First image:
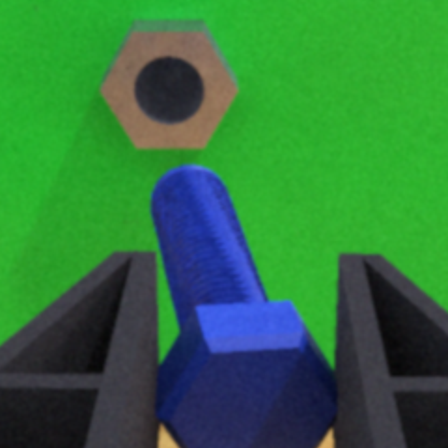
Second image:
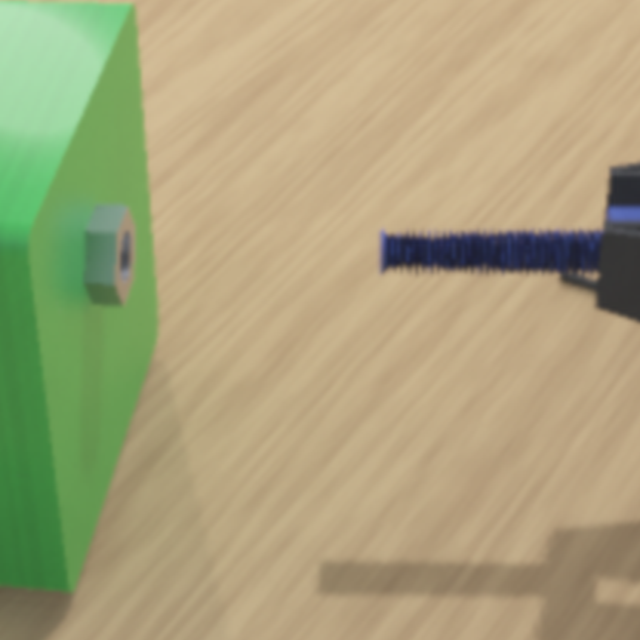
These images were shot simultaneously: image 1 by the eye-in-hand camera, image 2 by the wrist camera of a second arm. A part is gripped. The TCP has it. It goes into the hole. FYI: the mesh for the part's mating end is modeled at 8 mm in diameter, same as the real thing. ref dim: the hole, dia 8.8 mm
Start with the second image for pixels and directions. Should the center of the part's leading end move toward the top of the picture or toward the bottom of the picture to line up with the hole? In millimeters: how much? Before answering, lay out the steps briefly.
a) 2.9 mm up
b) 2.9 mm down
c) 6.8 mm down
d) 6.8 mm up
Tip at [380, 252], hole at [125, 256]
Gap along the axis ≈ 42.8 mm
Pushed straight in, it lands at [127, 239]
Its miss has a component of 16.9 px toward the top of the picture
Scale that way ≈ 5.89 px/mm
Offset = 16.9 / 5.89 = 2.9 mm
Final answer: b
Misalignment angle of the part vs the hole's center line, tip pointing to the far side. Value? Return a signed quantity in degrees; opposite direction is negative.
-6
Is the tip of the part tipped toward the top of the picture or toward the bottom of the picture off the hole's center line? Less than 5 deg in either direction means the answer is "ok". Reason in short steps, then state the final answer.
Tip at [380, 252]
30 mm back along its center line: [566, 251]
If it were straight, that would be at [566, 261]
The difference has a component of 9.8 px toward the top of the picture
At about 6.18 px/mm, that's 9.8 / 6.18 = 1.6 mm
Its tail end leans asin(1.6 / 30) = 3° that way, so its tip points toward the bottom of the picture
Final answer: ok
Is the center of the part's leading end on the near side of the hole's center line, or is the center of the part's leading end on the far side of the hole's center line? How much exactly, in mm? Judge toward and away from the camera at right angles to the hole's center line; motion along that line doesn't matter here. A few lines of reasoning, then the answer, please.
The second image: tip at [380, 252], hole at [125, 256]
The first image: tip at [189, 201], hole at [169, 90]
Let g be the gap along the axis, d the offset away from the second image's camera, and s the offset downward in the second image
s ≈ -2.9 mm
In the second image it looks 42.0 mm out along the axis: 0.98 g + 0.21 d = 42.0
In the first image it looks 2.3 mm across the axis (right is positive): 0.86 d - 0.51 s = 2.3
Solving: g = 42.7 mm, d = 1.0 mm
Final answer: Far side, 1.0 mm
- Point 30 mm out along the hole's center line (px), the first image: [166, 174]
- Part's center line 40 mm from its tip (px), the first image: [249, 397]
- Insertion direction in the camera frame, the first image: [-0.06, -0.47, 0.88]
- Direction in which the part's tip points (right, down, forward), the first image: [-0.17, -0.47, 0.87]
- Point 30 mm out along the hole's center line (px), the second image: [301, 265]
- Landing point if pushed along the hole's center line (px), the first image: [188, 76]
